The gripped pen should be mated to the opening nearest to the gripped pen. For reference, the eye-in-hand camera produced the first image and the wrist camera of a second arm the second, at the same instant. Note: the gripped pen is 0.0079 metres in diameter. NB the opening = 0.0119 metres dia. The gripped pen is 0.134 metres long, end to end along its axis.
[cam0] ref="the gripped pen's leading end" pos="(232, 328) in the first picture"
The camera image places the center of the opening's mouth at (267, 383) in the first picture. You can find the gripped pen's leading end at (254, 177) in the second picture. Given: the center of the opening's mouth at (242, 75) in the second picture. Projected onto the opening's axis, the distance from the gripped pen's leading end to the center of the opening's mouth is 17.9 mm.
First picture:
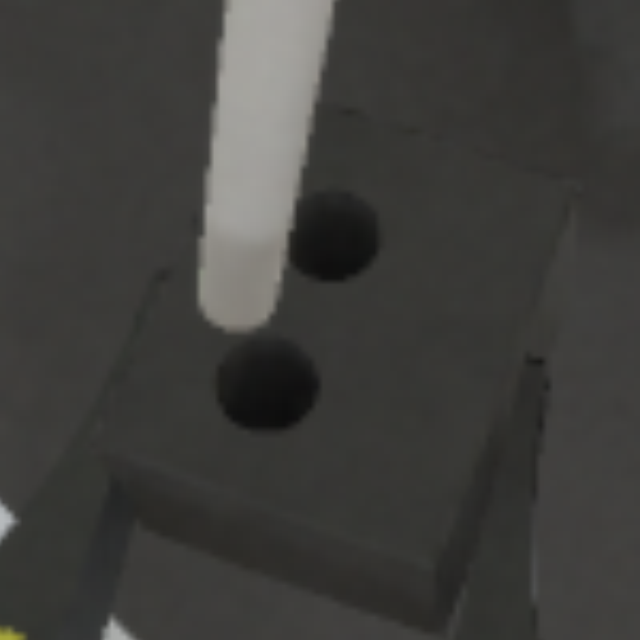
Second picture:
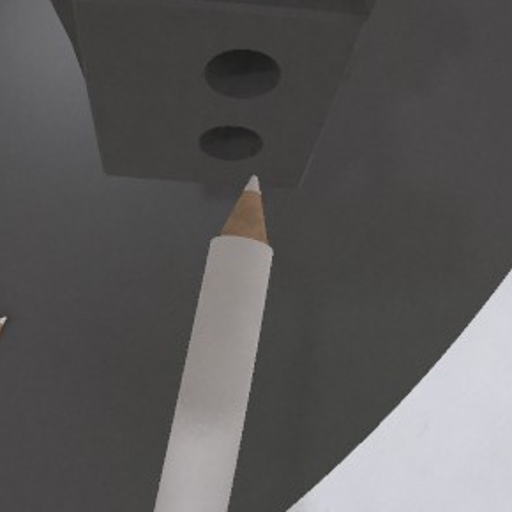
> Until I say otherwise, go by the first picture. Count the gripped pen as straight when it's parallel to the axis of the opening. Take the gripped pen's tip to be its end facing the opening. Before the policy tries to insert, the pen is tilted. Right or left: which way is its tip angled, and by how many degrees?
Left, 9 degrees
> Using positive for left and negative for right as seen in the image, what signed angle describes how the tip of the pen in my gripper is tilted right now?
9°
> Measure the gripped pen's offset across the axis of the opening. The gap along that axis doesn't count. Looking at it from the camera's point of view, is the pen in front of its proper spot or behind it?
behind
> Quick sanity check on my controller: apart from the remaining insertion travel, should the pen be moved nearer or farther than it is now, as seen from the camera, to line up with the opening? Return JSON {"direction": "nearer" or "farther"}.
{"direction": "nearer"}
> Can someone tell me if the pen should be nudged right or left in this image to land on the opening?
It should be nudged right.
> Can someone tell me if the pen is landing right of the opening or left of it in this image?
It's landing left of it.
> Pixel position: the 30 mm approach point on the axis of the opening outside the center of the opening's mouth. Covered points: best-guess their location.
(236, 289)
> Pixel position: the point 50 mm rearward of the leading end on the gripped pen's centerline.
(262, 120)
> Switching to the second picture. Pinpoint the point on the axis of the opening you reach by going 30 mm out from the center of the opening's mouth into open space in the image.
(239, 262)
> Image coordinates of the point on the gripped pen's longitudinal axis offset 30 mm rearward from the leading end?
(212, 402)
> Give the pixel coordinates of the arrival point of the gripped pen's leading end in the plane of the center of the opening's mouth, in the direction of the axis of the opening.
(254, 74)
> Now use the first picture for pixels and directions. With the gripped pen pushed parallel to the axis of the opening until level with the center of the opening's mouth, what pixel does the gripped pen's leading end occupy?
(250, 382)
